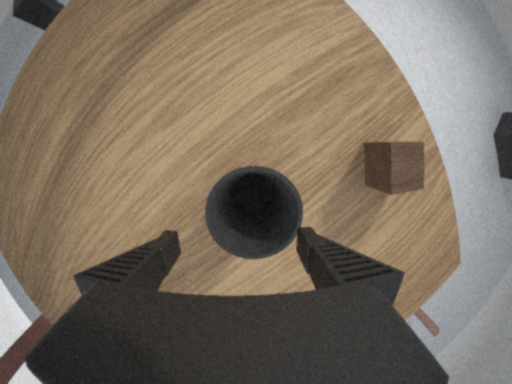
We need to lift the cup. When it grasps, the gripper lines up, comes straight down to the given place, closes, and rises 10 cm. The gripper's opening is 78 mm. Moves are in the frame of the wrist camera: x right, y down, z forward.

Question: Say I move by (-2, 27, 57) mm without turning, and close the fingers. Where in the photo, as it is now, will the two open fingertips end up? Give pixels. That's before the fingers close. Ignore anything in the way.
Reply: (200, 255) and (281, 253)

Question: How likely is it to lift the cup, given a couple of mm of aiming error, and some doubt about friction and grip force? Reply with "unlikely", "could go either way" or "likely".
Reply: unlikely

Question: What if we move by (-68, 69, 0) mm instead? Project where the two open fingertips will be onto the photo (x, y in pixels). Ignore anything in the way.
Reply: (118, 310) and (201, 322)

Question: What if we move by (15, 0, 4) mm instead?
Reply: (201, 242) and (316, 237)

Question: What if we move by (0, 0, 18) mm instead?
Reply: (188, 236) and (291, 234)

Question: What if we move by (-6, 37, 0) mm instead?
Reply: (176, 290) and (285, 290)
